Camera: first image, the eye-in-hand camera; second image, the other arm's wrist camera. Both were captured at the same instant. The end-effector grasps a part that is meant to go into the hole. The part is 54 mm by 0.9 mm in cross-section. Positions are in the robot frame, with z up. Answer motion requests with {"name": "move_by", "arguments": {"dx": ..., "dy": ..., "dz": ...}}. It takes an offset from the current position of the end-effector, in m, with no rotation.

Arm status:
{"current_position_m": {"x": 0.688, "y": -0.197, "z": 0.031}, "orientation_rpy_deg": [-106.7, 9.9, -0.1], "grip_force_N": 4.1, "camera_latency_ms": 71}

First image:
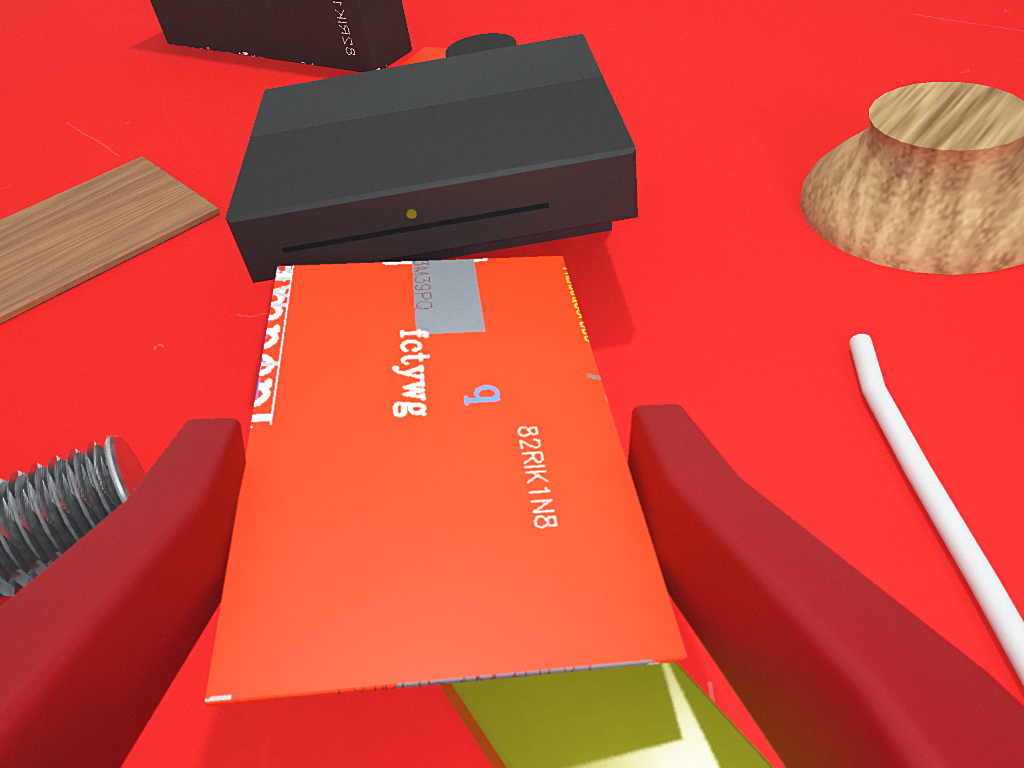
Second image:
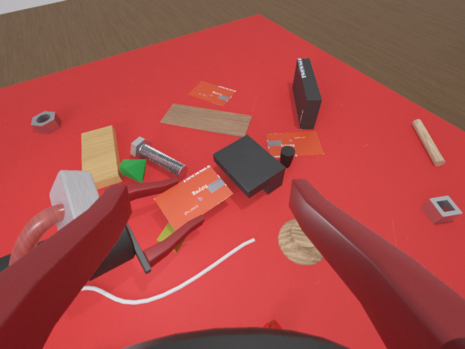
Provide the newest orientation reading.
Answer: [-106.7, 9.9, -0.1]
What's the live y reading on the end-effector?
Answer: -0.197
